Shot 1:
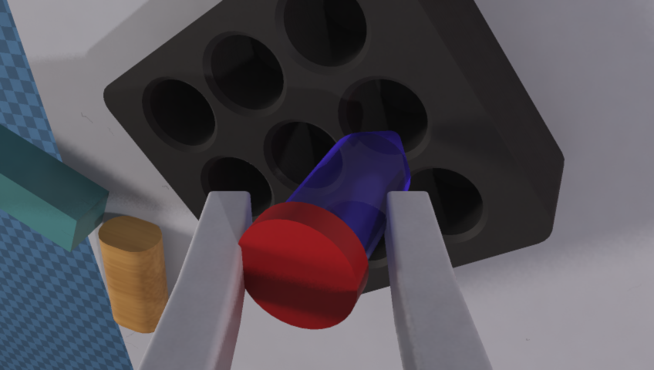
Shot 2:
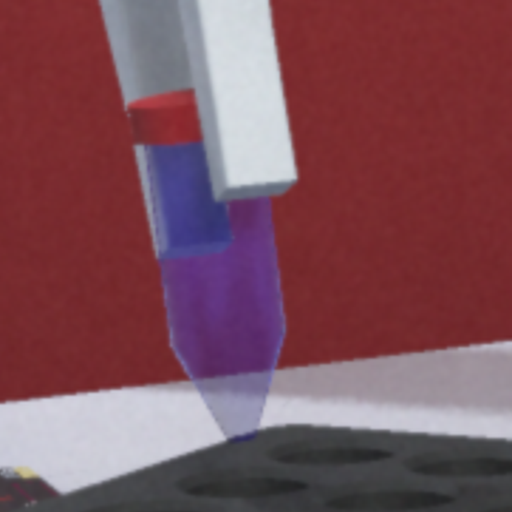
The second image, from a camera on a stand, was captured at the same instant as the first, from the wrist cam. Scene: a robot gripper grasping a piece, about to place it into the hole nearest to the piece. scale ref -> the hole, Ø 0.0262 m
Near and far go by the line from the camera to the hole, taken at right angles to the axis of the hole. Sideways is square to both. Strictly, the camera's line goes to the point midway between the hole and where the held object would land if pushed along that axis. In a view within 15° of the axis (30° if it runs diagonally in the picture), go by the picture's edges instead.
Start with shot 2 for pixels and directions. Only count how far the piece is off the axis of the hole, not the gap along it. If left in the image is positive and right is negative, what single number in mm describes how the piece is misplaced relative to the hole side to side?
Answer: +0.7 mm

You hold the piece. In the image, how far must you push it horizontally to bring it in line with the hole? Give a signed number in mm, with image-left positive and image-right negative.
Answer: -0.7 mm

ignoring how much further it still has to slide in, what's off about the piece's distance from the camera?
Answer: it's too far

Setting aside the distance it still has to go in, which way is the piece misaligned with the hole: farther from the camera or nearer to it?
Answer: Farther

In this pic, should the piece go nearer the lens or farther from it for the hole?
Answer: Nearer

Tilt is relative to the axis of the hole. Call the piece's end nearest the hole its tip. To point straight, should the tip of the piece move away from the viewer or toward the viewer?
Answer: toward

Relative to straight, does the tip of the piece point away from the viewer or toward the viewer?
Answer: away

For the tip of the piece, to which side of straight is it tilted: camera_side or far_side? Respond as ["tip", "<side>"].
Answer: ["tip", "far_side"]

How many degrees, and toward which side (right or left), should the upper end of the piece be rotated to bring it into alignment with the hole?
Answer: 5° to the right
